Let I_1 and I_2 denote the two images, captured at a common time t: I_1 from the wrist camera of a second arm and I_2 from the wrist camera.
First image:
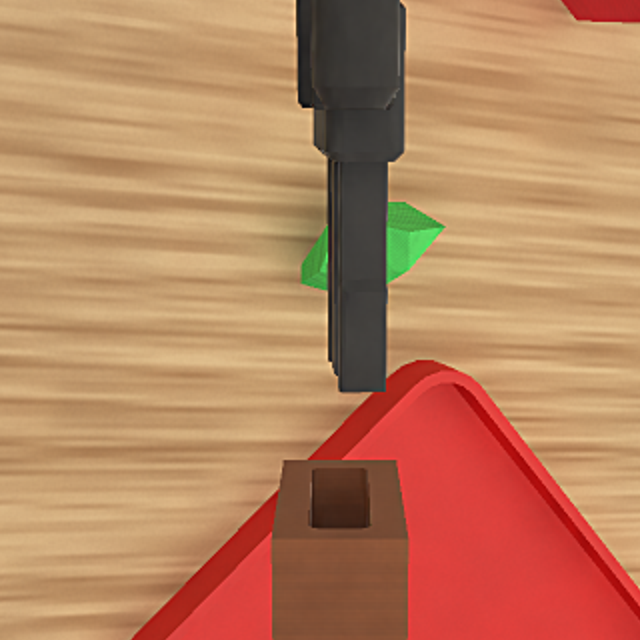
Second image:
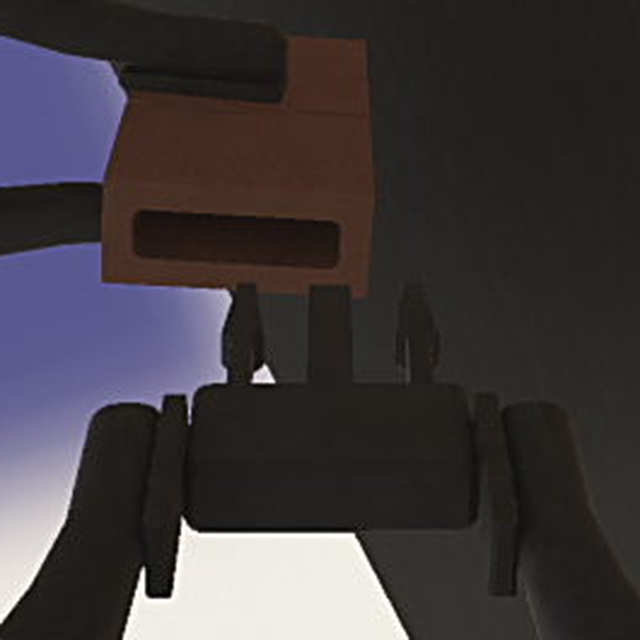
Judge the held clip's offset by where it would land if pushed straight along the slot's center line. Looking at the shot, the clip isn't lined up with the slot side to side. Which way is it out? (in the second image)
Right

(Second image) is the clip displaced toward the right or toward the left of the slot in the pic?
toward the right

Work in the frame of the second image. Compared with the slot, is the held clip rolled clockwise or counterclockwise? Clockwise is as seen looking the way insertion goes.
counterclockwise

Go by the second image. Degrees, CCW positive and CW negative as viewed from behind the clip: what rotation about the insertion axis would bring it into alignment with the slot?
-3.9°

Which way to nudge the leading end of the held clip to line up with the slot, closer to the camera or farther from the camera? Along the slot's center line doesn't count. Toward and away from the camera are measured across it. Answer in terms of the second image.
closer
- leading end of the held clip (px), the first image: [355, 374]
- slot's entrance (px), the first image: [340, 495]
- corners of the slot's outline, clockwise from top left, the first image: [312, 467], [367, 467], [371, 528], [308, 528]
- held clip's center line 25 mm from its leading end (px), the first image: [355, 145]
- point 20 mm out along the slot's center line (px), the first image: [340, 309]
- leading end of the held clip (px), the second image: [329, 302]
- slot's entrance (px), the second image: [236, 239]
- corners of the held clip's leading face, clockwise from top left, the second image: [236, 282], [423, 282], [422, 322], [237, 322]
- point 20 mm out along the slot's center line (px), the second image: [227, 320]
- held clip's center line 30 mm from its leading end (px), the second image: [330, 447]
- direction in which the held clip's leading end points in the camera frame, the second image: [0.00, -0.39, 0.92]
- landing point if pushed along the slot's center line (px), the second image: [329, 258]
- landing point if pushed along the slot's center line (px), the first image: [355, 470]

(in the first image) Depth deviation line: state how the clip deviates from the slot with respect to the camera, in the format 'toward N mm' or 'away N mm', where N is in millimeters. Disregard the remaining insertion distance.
away 11.1 mm

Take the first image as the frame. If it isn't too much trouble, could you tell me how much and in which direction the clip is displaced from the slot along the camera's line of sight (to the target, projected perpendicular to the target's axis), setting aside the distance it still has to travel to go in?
11.1 mm away from the camera
